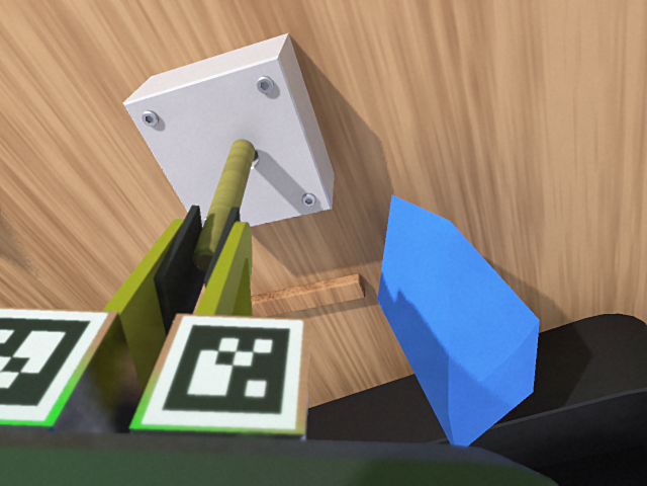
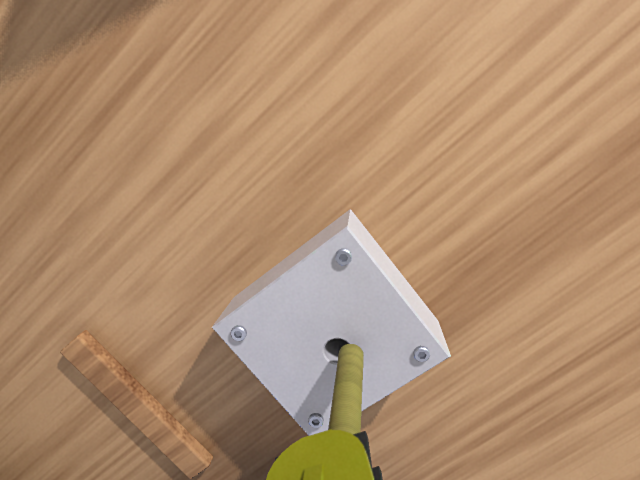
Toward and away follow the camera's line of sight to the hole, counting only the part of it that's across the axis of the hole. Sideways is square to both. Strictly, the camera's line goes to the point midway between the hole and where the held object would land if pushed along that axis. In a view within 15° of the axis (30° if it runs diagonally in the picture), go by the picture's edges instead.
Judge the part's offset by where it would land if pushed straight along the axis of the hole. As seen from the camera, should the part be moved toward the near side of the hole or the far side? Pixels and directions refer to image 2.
far

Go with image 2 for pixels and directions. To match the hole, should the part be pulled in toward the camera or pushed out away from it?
Pushed out

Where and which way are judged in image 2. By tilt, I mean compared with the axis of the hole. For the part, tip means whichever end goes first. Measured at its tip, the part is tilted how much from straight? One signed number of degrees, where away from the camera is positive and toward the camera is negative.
-3°

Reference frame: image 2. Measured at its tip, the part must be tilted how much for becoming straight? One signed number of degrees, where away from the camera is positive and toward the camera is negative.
+3°

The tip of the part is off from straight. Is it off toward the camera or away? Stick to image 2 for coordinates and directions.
toward

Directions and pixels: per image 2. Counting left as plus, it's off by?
-3.6 mm

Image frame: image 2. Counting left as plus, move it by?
3.6 mm

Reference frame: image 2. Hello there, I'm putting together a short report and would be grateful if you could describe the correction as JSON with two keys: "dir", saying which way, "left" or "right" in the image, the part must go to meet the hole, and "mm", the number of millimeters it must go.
{"dir": "left", "mm": 3.6}
